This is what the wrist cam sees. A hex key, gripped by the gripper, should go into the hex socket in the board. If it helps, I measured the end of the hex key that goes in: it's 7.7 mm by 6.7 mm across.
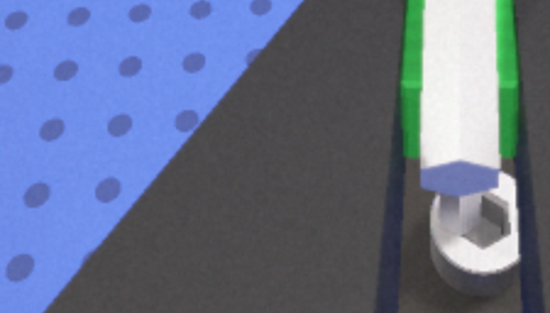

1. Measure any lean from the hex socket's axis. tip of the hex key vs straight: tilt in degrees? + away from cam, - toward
+2°
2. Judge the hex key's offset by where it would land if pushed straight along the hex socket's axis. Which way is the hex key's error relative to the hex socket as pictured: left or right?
Left
